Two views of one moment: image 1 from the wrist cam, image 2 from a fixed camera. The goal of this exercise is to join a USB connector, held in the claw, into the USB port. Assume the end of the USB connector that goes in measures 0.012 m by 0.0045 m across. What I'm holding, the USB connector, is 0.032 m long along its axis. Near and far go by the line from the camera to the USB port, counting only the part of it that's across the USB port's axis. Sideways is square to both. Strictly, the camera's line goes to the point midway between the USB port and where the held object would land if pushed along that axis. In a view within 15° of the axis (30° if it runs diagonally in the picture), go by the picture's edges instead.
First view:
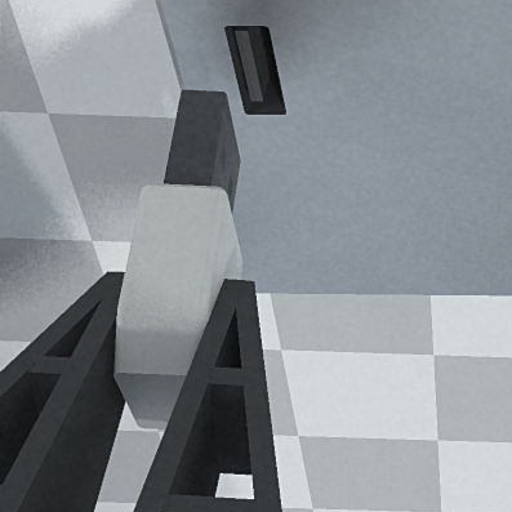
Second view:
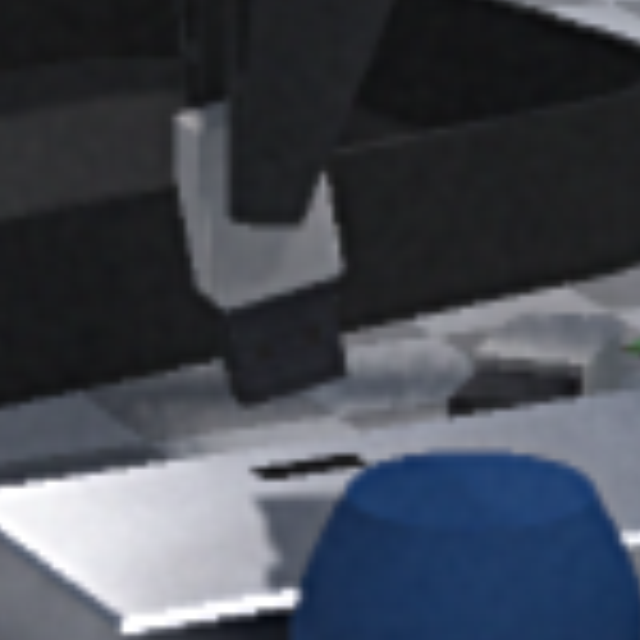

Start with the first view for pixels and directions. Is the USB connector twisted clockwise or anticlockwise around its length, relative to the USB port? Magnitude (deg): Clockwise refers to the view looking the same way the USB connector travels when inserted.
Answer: Clockwise, 5°
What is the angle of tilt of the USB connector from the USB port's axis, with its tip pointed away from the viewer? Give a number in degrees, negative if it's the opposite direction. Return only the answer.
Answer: -10
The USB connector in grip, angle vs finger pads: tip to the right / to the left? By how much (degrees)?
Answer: Left, 2°
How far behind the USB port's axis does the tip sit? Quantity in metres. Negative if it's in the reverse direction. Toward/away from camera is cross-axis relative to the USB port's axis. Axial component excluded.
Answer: 0.0019
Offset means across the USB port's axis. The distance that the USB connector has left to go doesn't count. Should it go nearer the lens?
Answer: Yes
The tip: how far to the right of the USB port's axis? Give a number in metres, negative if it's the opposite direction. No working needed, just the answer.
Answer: -0.0029
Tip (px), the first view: (212, 125)
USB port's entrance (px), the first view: (256, 71)
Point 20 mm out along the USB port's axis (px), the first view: (222, 204)
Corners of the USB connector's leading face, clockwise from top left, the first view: (180, 87), (226, 90), (241, 160), (199, 158)
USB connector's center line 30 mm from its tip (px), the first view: (167, 387)
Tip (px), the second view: (289, 387)
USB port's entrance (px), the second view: (310, 467)
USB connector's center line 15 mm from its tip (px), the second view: (265, 256)
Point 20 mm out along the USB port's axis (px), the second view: (309, 283)
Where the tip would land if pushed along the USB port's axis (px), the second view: (290, 458)
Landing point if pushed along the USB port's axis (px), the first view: (226, 76)
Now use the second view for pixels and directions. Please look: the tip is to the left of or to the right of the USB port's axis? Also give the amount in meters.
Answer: Left, 0.0021 m
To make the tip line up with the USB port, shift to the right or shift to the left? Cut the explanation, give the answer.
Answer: Right
